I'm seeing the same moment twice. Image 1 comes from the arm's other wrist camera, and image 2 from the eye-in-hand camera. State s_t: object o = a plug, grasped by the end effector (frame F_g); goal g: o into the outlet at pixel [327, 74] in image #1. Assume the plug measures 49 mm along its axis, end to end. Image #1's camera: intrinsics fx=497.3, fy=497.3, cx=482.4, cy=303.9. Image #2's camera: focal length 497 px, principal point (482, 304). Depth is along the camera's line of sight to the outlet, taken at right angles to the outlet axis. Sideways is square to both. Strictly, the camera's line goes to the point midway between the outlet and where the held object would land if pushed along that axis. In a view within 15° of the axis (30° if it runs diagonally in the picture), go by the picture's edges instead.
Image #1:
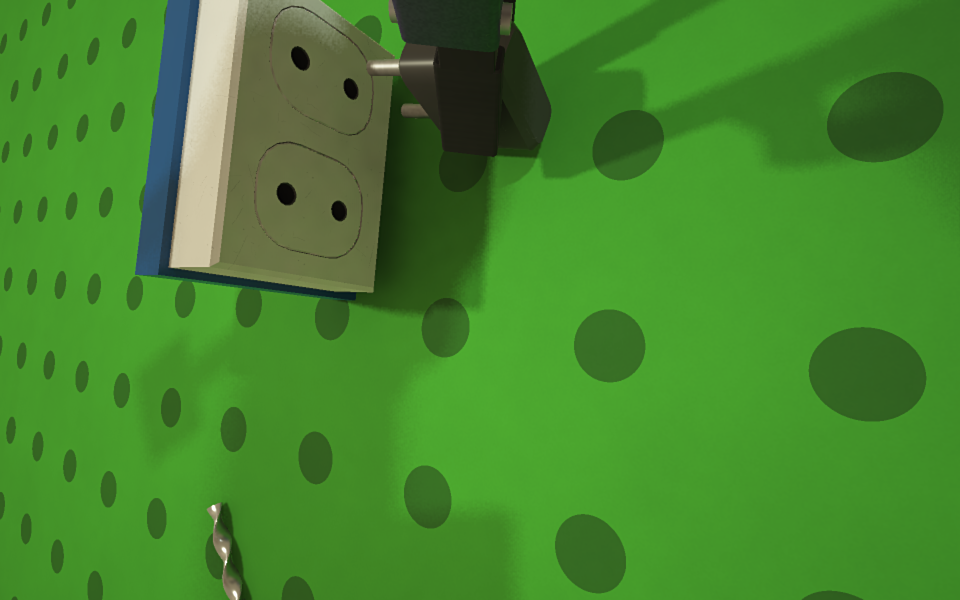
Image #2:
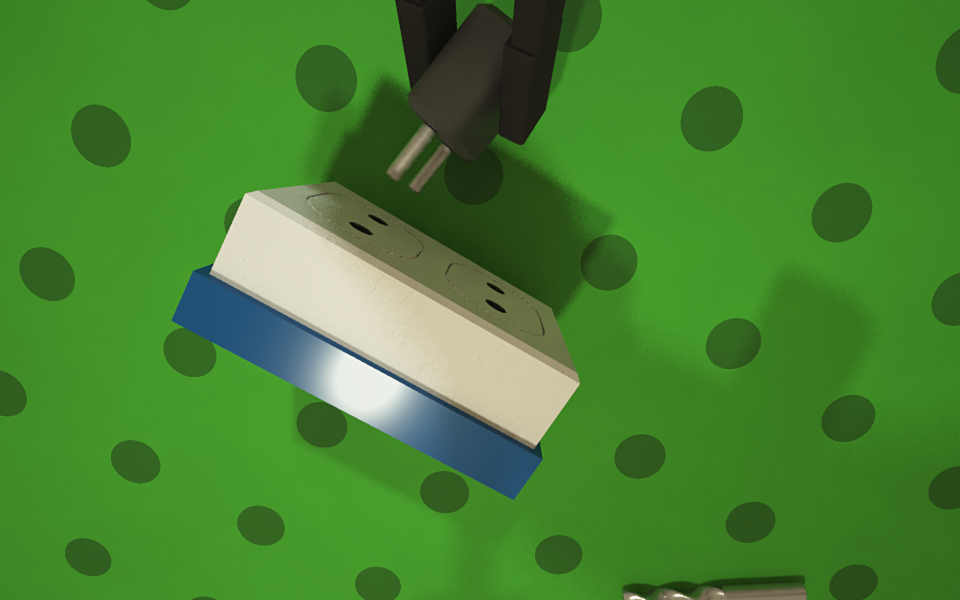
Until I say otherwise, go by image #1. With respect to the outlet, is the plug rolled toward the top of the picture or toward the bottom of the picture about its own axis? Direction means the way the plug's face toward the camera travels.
up
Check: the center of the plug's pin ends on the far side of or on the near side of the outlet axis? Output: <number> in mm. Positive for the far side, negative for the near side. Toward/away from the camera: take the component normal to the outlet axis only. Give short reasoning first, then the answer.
Image #1: leading end at (388, 90), outlet at (327, 74)
Image #2: leading end at (402, 184), outlet at (370, 224)
Let g be the gap along the axis, d the offset away from image #1's camera, and s the offset downward in image #1
s ≈ 8.8 mm
In image #1 it looks 15.7 mm out along the axis: 0.7 g + 0.71 d - 0.03 s = 15.7
In image #2 it looks 14.6 mm out along the axis: 0.98 g + 0.19 d + 0.1 s = 14.6
Solving: g = 11.9 mm, d = 10.7 mm
Answer: 10.7
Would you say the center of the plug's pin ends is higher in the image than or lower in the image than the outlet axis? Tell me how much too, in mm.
8.8 mm lower
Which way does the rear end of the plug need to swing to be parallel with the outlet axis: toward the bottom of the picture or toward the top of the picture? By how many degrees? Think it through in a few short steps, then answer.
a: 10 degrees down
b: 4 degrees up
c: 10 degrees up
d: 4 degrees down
Leading end at (388, 90)
30 mm back along its center line: (469, 90)
If it were straight, that would be at (468, 69)
The difference has a component of 21.2 px toward the bottom of the picture
At about 3.9 px/mm, that's 21.2 / 3.9 = 5.4 mm
Its rear end leans asin(5.4 / 30) = 10° that way, so its leading end points toward the top of the picture
Answer: c
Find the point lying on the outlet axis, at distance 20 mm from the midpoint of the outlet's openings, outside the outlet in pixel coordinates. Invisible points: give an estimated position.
(375, 59)
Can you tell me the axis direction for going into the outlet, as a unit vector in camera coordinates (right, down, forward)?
[-0.84, -0.03, 0.54]
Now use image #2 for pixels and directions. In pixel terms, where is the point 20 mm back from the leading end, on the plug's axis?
(446, 128)
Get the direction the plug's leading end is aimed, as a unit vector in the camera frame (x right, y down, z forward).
[-0.64, 0.75, 0.14]
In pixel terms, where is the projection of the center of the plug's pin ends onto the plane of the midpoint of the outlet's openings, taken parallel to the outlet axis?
(383, 219)
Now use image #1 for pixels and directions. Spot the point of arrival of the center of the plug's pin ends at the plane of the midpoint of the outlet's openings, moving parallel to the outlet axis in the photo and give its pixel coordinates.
(361, 97)
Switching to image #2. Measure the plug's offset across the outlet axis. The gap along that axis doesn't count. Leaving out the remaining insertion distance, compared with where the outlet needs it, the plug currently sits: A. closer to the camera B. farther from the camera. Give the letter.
B
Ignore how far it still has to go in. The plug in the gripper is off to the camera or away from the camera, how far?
Away from the camera, 13.6 mm.
